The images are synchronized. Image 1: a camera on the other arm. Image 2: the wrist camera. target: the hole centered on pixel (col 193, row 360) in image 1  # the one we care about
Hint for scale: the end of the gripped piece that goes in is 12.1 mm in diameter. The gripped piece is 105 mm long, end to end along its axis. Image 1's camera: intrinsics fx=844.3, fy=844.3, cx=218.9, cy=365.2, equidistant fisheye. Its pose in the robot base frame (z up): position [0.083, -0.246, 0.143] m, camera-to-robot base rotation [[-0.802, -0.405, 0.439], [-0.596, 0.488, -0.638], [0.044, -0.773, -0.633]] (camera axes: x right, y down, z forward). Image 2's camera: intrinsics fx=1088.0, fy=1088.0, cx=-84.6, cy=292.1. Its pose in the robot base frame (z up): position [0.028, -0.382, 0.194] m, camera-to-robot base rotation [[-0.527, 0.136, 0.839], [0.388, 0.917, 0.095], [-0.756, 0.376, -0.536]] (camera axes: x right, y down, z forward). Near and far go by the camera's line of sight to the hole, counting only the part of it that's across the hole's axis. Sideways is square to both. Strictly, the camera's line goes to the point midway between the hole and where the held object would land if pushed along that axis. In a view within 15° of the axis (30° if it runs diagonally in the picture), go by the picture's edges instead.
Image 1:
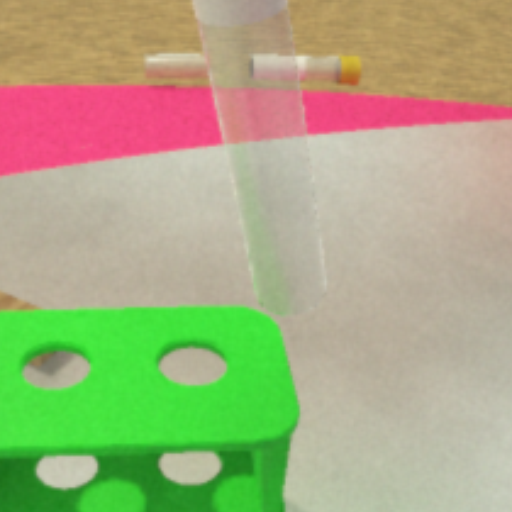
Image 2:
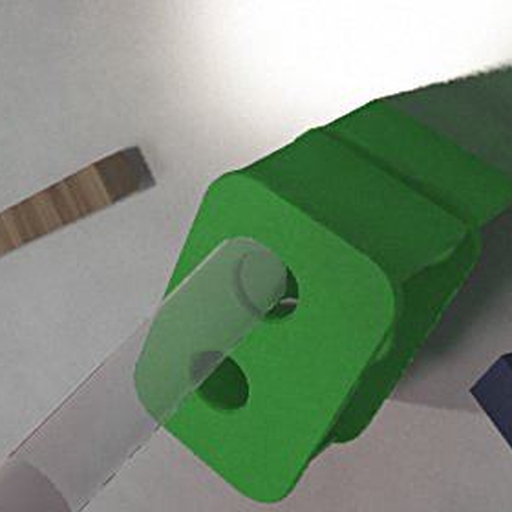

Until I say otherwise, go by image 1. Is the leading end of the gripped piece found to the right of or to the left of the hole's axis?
Right

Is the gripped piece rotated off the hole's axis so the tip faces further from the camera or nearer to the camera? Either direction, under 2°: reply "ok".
Further

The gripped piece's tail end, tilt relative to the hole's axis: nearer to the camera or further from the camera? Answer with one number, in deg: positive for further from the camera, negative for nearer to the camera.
-8

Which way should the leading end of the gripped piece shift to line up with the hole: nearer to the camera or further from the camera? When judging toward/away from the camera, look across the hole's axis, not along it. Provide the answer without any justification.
Further

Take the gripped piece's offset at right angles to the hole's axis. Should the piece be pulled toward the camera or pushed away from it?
pushed
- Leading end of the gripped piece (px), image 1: (291, 293)
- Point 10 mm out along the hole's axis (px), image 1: (194, 315)
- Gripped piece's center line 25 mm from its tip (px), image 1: (271, 171)
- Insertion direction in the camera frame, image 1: [-0.04, 0.77, 0.63]
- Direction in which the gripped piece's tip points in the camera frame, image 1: [0.18, 0.67, 0.72]
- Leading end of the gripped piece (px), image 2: (254, 266)
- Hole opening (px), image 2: (264, 287)
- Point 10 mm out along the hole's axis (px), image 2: (230, 309)
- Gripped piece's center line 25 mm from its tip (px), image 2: (157, 367)
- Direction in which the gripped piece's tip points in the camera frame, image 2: [0.69, -0.59, 0.41]
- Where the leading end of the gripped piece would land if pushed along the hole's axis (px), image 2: (315, 228)
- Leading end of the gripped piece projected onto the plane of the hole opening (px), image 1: (282, 369)

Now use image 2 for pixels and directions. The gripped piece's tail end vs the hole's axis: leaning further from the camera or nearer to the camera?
Further

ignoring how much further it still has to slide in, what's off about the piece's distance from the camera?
it's too close

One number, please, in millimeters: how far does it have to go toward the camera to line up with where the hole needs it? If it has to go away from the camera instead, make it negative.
-15.9 mm

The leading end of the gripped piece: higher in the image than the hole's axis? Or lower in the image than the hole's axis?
Higher
